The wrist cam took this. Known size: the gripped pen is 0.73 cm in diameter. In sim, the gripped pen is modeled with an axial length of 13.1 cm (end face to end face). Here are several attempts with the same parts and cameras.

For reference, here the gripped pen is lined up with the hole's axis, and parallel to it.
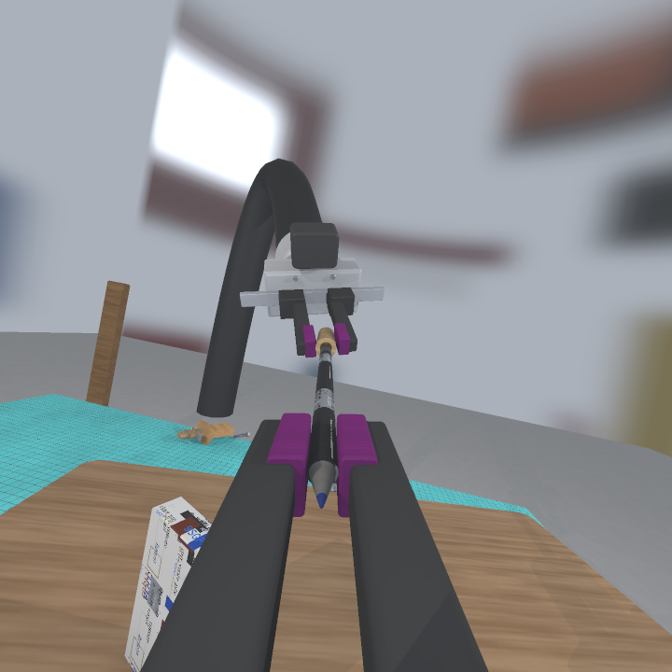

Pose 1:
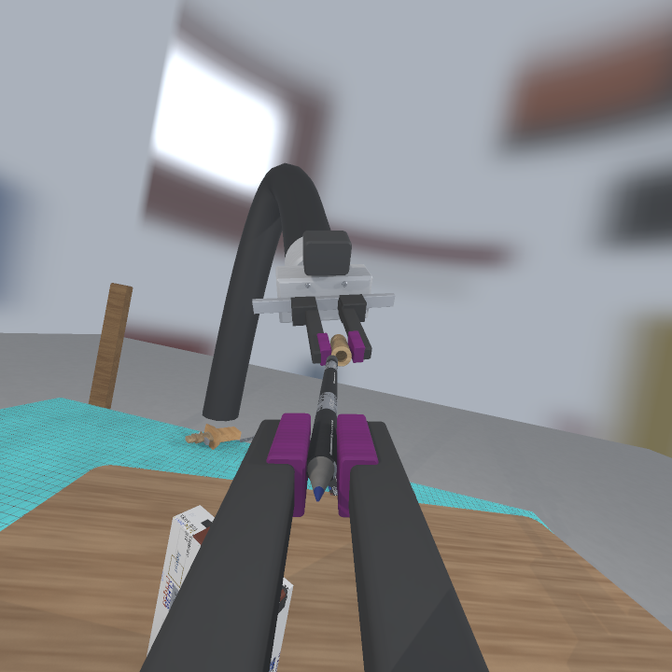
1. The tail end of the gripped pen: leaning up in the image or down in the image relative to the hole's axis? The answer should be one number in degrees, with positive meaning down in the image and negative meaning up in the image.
-3
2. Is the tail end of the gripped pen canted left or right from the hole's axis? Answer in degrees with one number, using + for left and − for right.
2
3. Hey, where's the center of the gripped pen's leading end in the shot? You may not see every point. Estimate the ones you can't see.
(332, 360)

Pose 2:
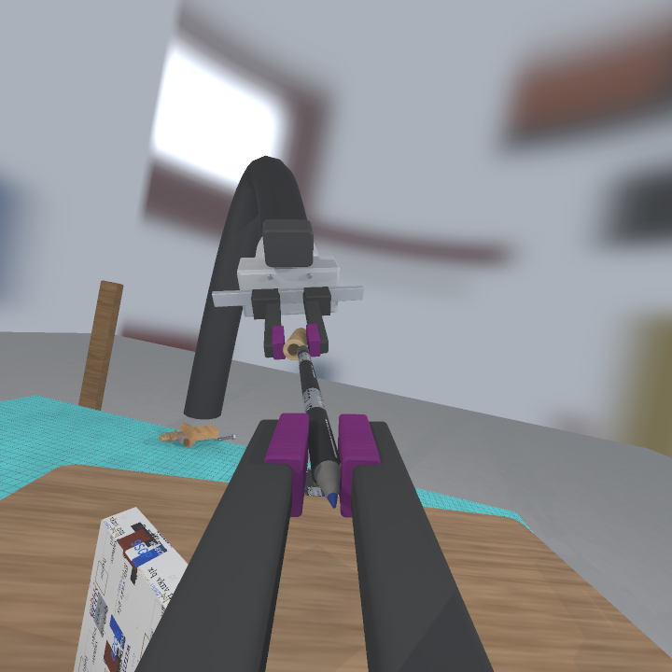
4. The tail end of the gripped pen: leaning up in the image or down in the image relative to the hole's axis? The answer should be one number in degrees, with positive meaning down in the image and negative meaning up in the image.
1
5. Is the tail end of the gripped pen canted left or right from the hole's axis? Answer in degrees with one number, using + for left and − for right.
-8
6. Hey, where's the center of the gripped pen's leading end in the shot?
(302, 350)

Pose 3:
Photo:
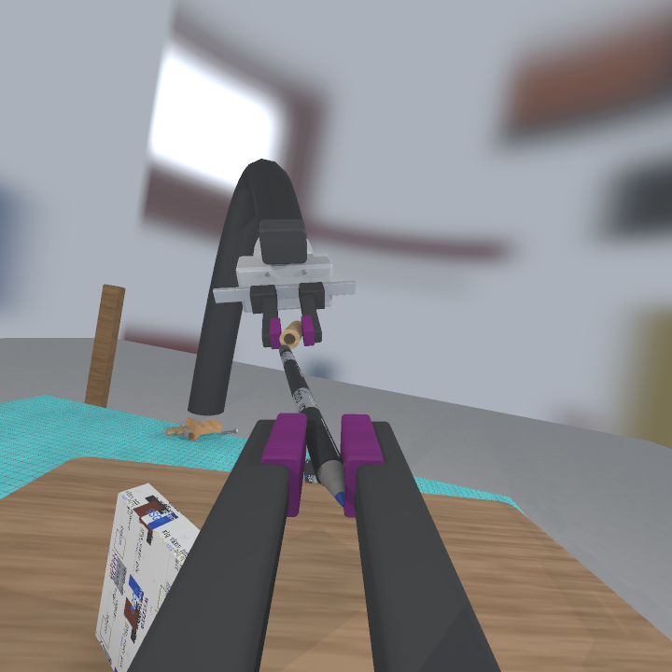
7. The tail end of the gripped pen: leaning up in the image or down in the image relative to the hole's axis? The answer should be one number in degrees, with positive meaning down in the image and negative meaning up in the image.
1
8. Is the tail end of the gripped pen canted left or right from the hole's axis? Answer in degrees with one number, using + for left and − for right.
-13
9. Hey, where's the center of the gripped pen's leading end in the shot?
(284, 349)

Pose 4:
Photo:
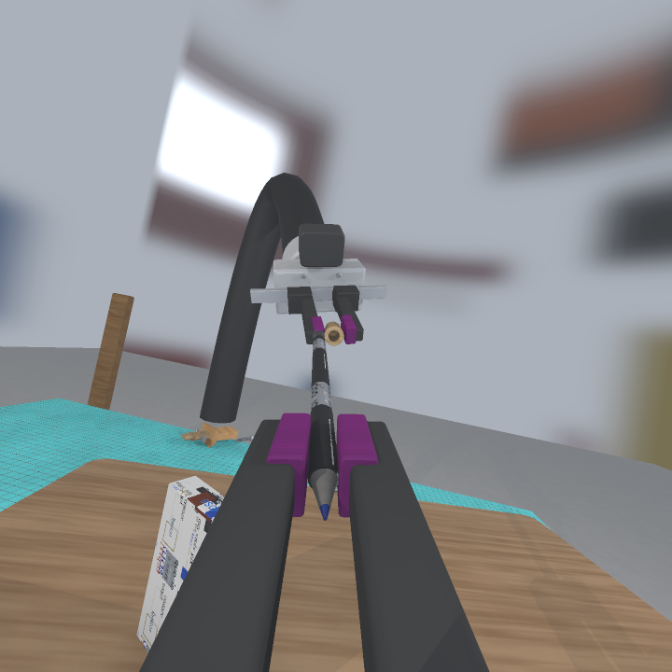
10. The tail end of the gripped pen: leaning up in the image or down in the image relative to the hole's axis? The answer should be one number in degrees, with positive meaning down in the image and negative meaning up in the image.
9
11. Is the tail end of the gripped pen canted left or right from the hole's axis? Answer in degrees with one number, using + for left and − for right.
-2
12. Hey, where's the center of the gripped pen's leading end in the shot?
(318, 335)

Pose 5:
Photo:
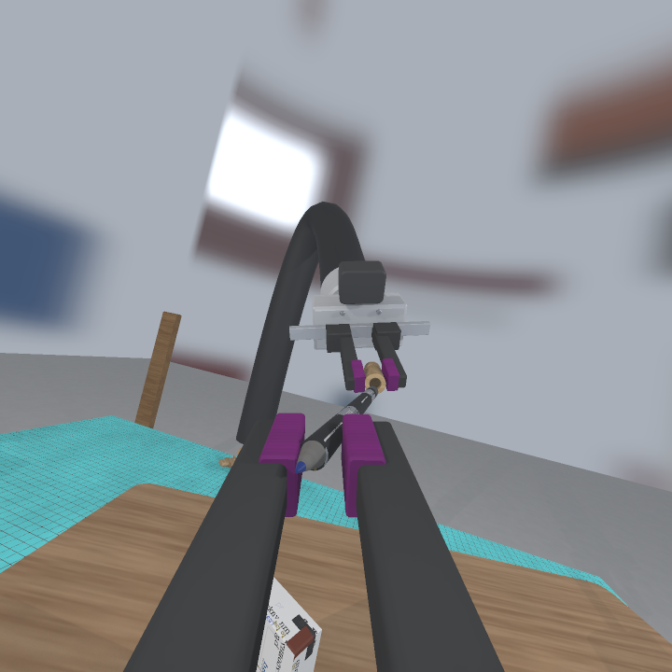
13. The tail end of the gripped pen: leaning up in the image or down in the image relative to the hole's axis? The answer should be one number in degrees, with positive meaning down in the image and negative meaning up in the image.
-8
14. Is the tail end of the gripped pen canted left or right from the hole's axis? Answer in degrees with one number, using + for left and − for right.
9
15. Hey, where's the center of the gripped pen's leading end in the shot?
(372, 391)
